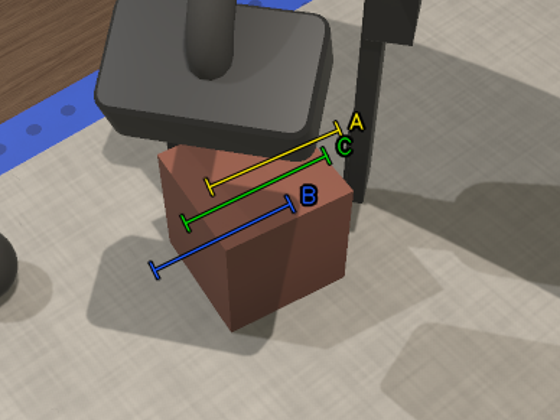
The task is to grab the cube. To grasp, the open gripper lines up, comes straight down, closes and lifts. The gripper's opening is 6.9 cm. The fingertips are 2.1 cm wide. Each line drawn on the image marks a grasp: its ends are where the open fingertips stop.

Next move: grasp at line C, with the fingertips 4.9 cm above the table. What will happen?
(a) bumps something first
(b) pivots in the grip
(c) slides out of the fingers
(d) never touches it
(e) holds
e
